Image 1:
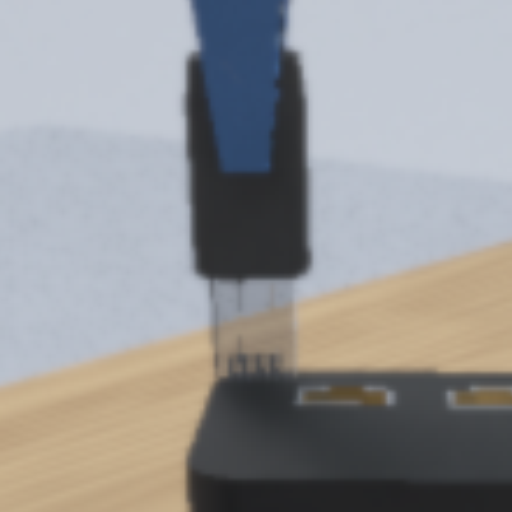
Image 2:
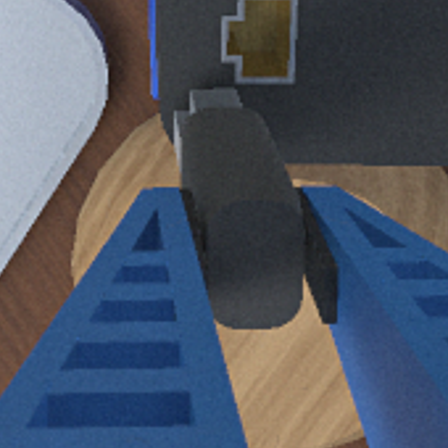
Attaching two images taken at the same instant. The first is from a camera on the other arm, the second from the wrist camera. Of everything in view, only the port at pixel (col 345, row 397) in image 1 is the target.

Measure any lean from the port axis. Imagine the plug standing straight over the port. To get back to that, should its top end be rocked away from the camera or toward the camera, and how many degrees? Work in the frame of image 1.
Away from the camera, 2 degrees.

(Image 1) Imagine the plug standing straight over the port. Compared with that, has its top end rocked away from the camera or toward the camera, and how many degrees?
Toward the camera, 2 degrees.

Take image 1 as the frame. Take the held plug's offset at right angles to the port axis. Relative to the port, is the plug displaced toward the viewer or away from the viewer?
Away from the viewer

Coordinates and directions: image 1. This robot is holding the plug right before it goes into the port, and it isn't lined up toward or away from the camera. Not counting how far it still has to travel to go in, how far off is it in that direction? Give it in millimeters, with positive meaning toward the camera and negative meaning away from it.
-8.4 mm

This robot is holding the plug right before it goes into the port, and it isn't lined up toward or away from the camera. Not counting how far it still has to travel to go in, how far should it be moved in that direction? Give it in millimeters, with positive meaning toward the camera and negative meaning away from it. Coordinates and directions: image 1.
+8.4 mm

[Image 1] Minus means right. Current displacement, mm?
12.5 mm

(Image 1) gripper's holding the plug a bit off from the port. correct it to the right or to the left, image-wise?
to the right
